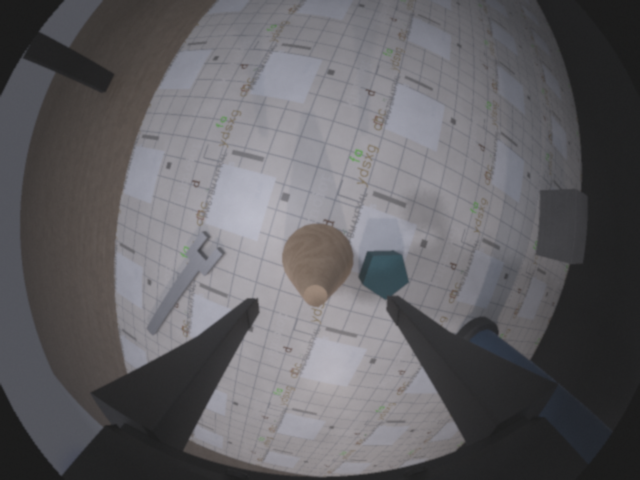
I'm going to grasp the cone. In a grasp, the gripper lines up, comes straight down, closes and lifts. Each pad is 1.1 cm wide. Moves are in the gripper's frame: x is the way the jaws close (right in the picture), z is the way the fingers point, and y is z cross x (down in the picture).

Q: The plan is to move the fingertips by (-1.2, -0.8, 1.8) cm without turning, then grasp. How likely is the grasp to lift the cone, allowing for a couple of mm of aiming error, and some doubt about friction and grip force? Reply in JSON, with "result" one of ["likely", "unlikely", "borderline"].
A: {"result": "likely"}

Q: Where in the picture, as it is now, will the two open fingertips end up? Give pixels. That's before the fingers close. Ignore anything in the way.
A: (249, 284) and (364, 283)

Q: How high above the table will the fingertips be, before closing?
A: 8.7 cm

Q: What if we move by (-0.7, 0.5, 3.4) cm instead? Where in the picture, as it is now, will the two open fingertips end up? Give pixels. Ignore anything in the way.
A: (262, 293) and (366, 292)

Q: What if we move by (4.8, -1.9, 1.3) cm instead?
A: (330, 271) and (441, 266)

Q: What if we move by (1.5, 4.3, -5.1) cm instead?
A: (275, 410) and (425, 399)

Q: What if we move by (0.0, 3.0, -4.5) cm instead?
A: (246, 385) and (402, 382)

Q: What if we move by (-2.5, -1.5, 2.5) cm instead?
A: (235, 272) and (345, 272)

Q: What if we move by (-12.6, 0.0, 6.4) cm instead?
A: (169, 273) and (235, 276)

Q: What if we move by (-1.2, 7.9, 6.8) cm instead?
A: (273, 345) and (351, 344)

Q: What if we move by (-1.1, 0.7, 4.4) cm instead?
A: (261, 292) and (359, 291)
